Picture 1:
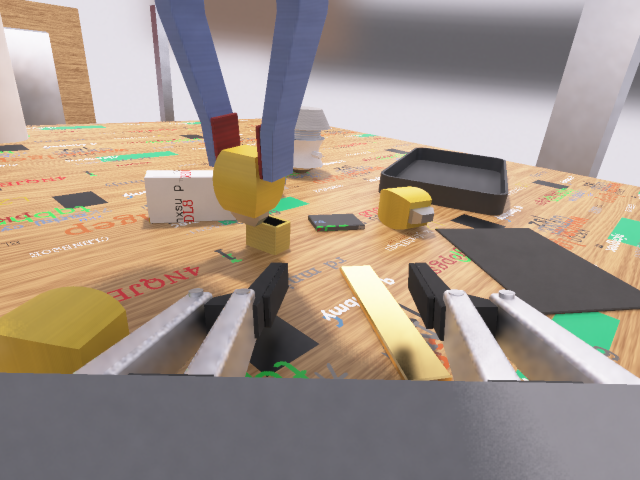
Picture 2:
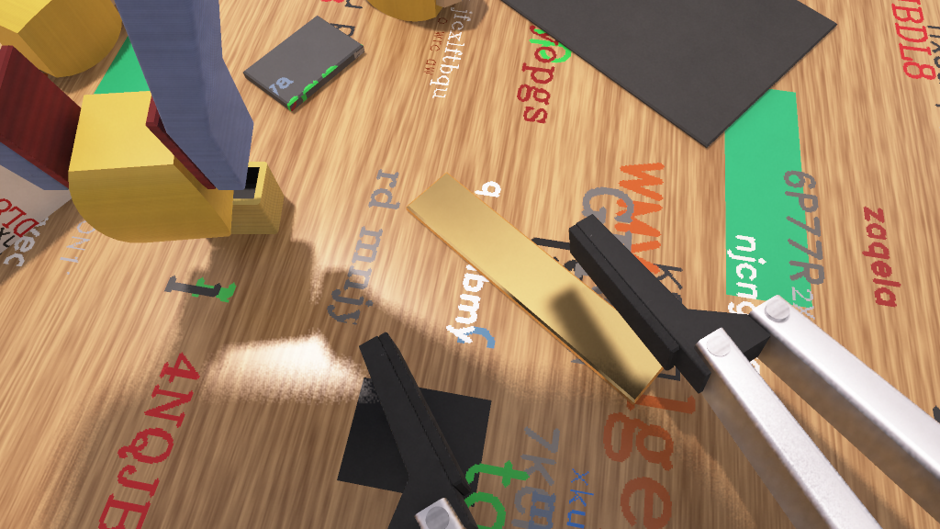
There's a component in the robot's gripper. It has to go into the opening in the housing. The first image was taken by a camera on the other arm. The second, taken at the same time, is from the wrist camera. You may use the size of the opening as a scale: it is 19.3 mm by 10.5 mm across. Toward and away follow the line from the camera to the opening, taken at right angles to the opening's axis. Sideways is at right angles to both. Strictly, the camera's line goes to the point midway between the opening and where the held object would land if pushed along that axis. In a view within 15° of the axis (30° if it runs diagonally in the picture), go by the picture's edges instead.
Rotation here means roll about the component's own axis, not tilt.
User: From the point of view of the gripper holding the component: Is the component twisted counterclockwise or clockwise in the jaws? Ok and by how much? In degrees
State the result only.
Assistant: counterclockwise, 6°
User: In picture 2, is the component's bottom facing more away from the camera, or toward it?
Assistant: away
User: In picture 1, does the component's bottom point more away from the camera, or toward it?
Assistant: away
